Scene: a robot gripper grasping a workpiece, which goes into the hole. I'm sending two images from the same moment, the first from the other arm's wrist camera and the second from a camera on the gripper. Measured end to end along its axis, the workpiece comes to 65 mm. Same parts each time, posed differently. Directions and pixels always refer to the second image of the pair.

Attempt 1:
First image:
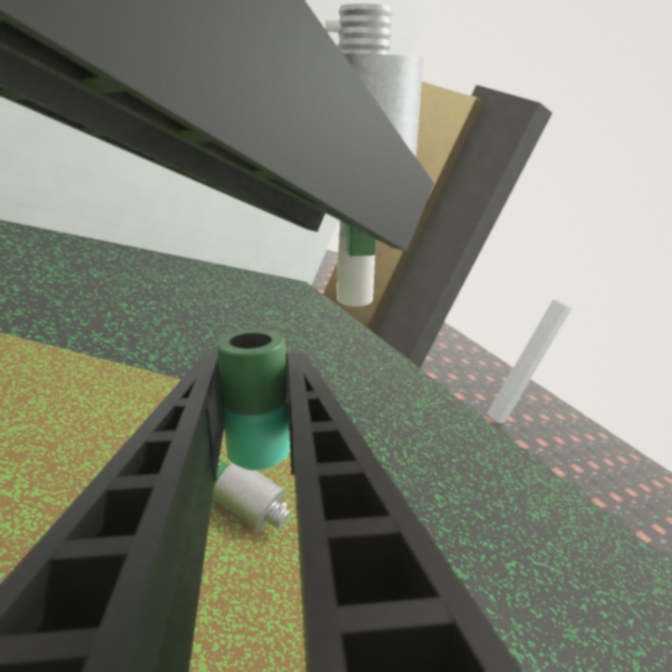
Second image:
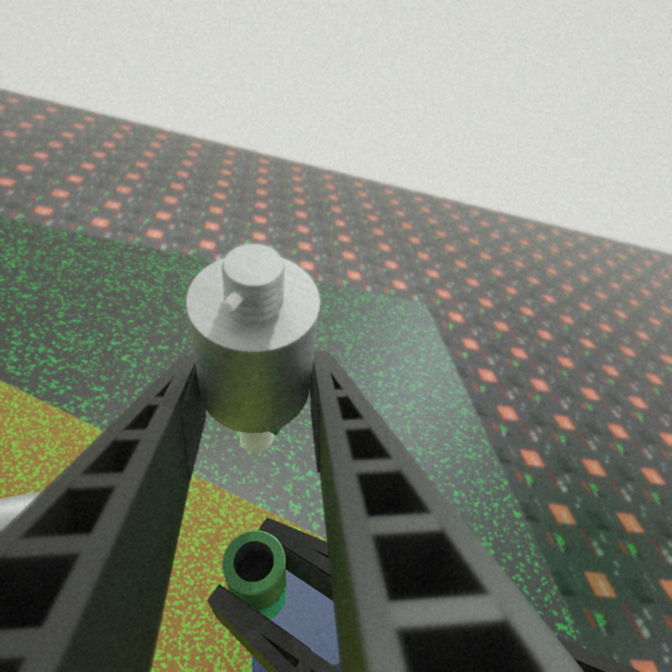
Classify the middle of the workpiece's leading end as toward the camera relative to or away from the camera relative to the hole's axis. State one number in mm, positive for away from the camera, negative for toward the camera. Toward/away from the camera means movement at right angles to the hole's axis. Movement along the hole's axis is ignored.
+31.0
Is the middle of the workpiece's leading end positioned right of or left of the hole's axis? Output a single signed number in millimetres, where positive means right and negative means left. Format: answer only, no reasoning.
+4.6
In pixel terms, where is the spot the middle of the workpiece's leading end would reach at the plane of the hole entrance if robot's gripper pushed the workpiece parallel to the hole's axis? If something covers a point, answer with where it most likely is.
(256, 442)
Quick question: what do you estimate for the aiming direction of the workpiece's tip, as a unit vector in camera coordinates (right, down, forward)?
[-0.10, 0.62, 0.78]
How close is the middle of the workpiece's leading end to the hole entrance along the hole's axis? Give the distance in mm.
2.4 mm

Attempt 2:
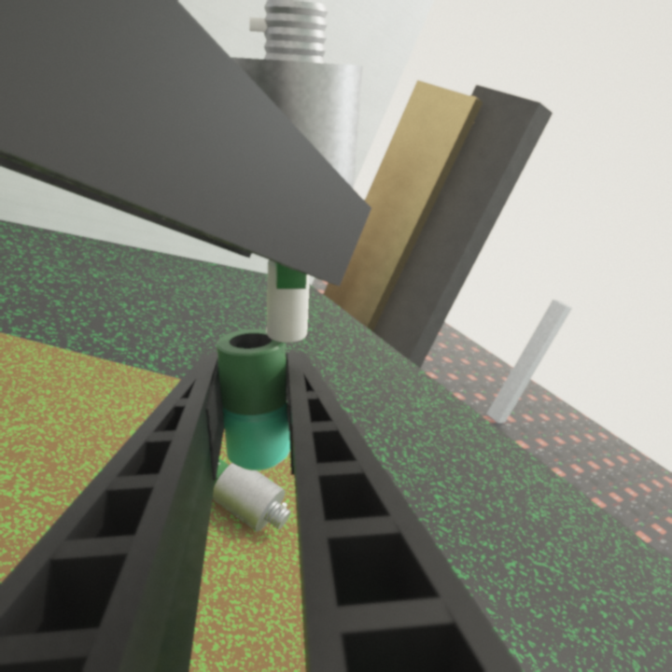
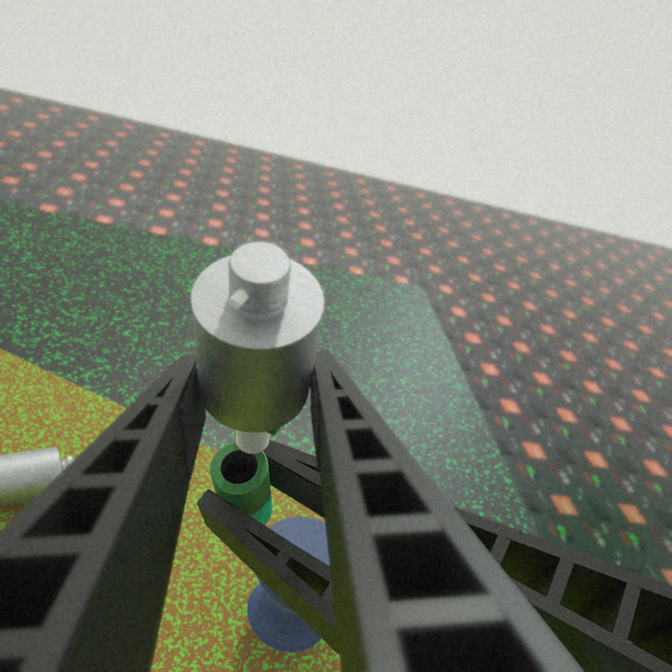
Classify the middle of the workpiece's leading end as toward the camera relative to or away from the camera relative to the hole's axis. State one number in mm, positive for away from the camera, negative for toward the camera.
+6.8
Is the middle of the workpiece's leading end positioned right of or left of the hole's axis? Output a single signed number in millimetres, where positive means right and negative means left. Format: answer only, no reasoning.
+4.6
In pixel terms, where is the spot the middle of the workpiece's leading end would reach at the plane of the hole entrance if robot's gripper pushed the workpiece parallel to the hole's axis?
(252, 440)
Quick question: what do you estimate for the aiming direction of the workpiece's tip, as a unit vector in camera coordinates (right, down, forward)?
[-0.13, 0.63, 0.77]
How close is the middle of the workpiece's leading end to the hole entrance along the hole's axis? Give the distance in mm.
0.5 mm
